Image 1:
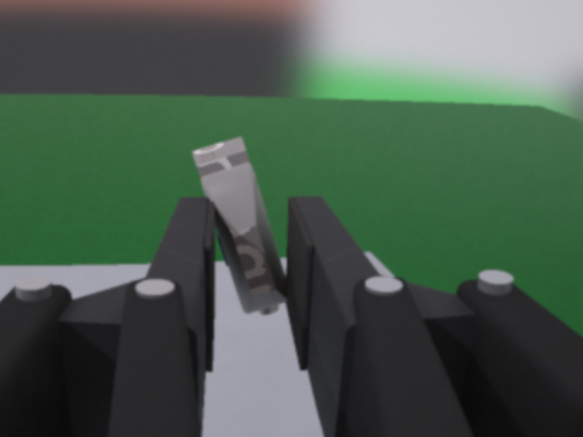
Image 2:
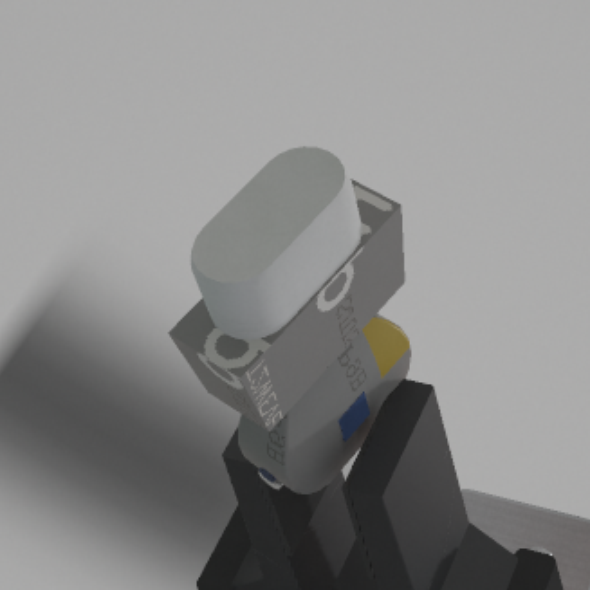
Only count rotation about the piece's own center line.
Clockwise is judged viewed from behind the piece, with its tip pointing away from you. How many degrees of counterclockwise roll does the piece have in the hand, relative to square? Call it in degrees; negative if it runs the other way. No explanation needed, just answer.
+17
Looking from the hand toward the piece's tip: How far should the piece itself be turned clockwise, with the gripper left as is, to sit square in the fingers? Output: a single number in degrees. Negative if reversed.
+17
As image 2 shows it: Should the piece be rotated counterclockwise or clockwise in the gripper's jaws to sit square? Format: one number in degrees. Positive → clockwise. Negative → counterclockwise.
-17
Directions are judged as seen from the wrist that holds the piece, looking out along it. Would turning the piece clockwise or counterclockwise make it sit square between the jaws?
clockwise
